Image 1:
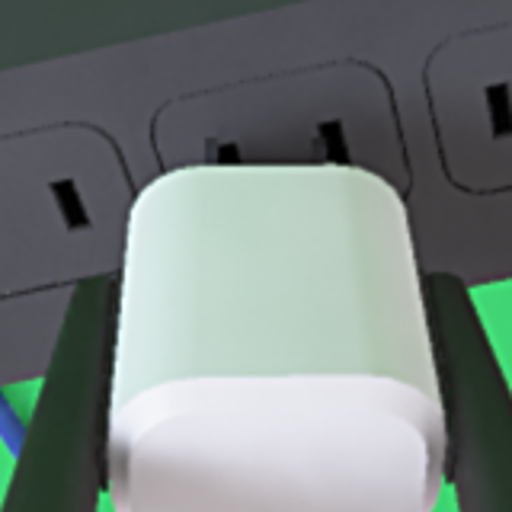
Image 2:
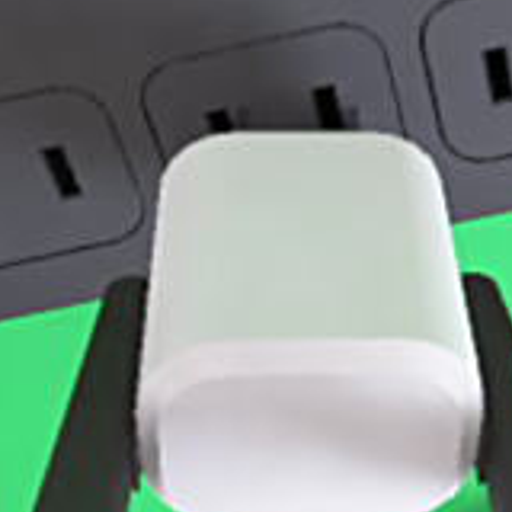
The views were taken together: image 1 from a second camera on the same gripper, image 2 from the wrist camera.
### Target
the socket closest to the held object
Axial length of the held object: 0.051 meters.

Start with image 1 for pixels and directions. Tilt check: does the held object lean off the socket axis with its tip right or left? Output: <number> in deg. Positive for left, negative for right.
0.0

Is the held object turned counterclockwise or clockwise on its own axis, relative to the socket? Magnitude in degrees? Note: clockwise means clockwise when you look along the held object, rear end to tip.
Clockwise, 14.6 deg

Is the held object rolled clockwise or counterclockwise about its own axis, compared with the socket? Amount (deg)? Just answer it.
Clockwise, 14.6 deg

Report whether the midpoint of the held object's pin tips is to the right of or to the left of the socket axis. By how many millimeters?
Left, 2.3 mm
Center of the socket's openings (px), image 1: (283, 159)
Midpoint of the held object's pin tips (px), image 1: (264, 157)
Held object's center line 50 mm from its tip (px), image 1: (278, 477)
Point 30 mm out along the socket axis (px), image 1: (294, 326)
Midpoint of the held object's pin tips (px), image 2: (296, 128)
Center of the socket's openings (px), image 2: (277, 125)
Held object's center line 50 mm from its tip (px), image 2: (310, 443)
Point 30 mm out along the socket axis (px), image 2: (280, 290)
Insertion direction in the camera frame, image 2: [-0.06, -0.54, 0.84]
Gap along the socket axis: 0.1 mm
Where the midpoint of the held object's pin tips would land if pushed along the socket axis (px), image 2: (296, 127)
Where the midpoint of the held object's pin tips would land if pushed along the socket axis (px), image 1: (264, 156)
